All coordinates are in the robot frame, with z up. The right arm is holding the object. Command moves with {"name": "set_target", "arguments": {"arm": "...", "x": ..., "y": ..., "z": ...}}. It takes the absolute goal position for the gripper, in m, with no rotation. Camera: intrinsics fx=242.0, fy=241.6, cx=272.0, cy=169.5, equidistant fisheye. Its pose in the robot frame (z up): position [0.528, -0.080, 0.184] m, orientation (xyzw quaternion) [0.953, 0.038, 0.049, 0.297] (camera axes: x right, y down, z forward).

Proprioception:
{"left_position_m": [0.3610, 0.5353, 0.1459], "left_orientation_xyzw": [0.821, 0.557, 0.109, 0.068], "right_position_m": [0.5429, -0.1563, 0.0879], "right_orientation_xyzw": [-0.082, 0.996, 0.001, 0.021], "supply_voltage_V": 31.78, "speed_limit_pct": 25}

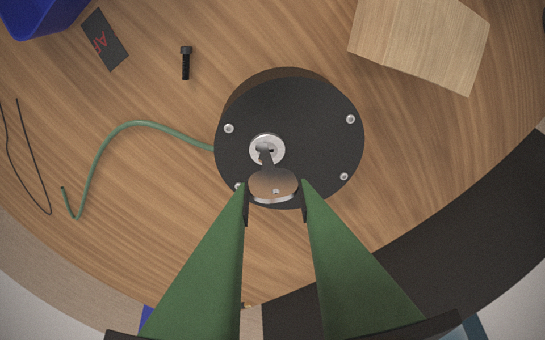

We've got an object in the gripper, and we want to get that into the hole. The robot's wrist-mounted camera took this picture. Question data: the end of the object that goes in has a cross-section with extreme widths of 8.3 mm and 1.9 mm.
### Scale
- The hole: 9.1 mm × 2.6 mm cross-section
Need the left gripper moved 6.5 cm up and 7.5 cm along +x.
{"name": "set_target", "arguments": {"arm": "left", "x": 0.4360, "y": 0.5353, "z": 0.2109}}
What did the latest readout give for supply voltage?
31.78 V
